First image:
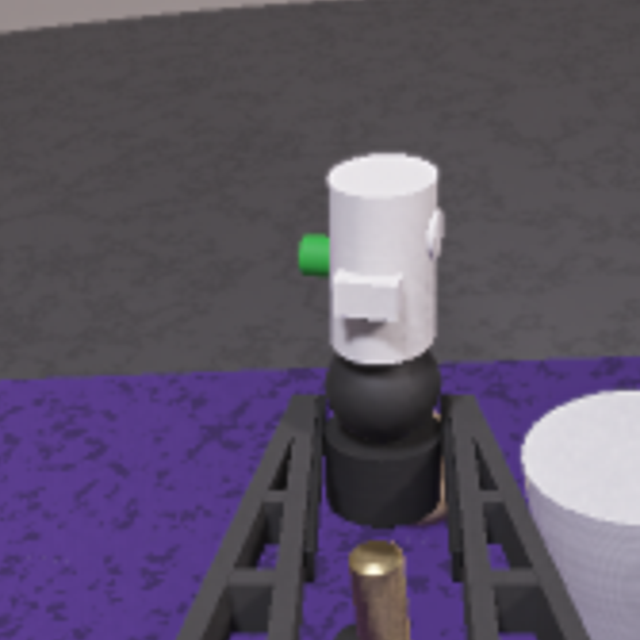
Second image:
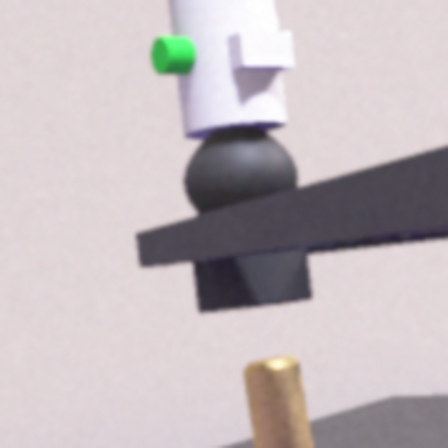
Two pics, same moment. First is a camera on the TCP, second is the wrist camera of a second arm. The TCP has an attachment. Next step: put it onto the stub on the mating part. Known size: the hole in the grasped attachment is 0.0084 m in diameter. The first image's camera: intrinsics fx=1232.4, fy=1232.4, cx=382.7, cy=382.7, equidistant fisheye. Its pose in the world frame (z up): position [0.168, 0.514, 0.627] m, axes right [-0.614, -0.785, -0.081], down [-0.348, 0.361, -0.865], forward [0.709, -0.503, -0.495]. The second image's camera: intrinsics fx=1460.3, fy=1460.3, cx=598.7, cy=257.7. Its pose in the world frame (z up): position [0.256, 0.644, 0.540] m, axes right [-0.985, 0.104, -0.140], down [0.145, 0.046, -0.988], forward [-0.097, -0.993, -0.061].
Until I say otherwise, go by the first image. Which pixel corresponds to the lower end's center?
x=383, y=497

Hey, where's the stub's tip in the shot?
x=375, y=552

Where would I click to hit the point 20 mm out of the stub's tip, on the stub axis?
x=362, y=435

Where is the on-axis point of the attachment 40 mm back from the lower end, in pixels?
x=383, y=232

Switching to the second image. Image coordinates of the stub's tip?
x=270, y=360

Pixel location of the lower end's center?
x=256, y=306

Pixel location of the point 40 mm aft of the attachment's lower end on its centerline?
x=223, y=30

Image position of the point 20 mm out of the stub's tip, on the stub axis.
x=248, y=219

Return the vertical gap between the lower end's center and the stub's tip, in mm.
8 mm

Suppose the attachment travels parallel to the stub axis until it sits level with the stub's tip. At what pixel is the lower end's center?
x=264, y=358

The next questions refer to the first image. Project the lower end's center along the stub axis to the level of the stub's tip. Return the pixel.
x=387, y=539

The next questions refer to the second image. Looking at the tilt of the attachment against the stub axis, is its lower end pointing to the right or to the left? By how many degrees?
left, 2°

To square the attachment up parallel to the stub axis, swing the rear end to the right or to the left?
left

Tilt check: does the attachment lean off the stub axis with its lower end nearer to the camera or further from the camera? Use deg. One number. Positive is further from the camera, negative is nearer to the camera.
-5

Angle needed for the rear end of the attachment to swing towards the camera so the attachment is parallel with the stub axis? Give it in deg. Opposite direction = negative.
5

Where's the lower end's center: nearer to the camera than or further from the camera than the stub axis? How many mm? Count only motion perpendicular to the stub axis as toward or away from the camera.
further, 3 mm

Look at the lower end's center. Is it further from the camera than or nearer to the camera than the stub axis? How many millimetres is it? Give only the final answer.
further, 3 mm
